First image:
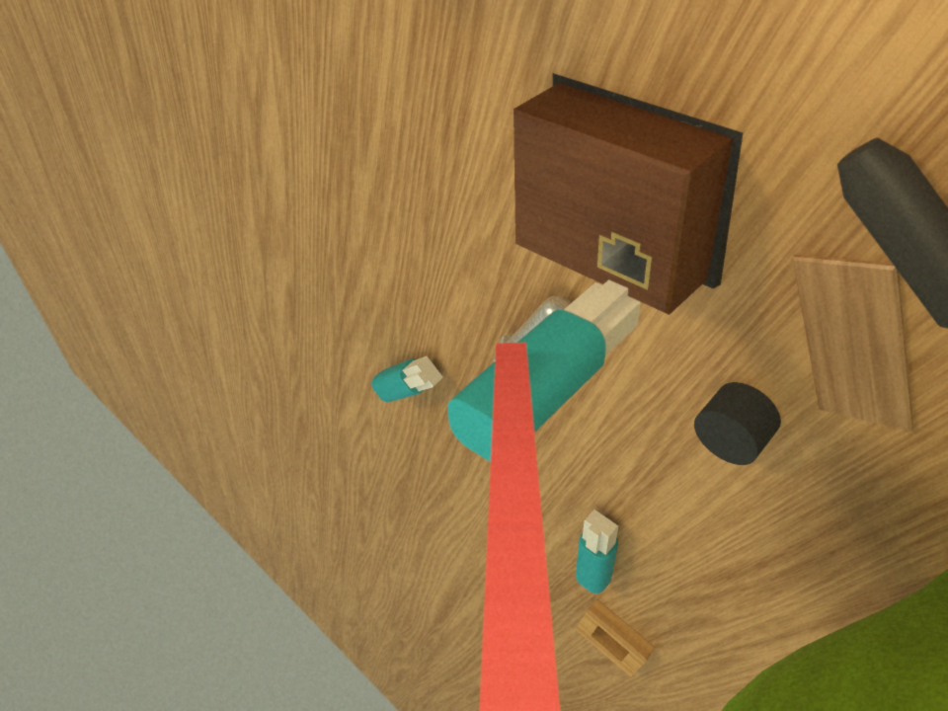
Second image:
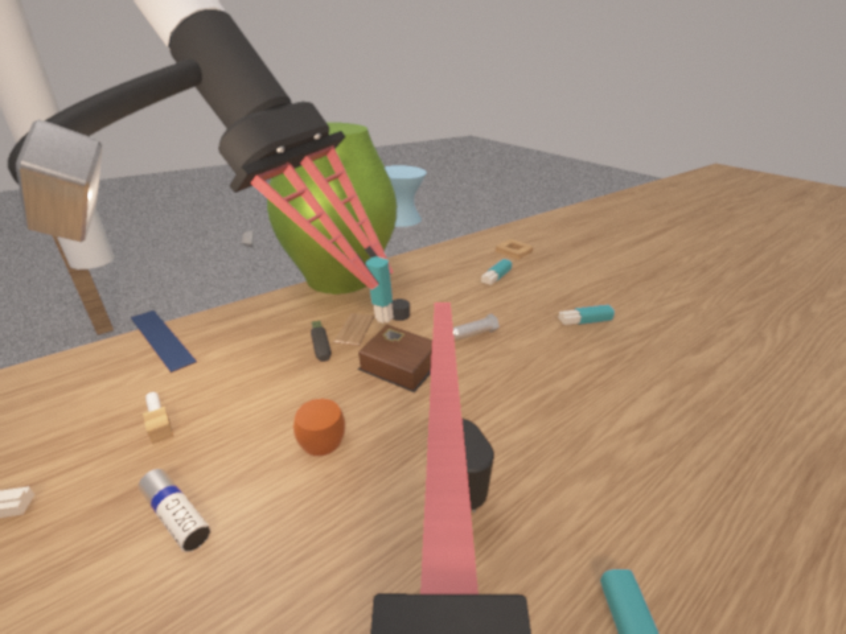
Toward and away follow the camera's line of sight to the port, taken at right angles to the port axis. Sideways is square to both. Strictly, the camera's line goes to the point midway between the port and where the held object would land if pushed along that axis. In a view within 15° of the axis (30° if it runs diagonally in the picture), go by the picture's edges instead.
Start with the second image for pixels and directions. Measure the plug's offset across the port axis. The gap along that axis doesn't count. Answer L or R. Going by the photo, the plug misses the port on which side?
L
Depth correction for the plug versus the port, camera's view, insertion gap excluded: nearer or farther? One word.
nearer
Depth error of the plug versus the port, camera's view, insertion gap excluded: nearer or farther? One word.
farther
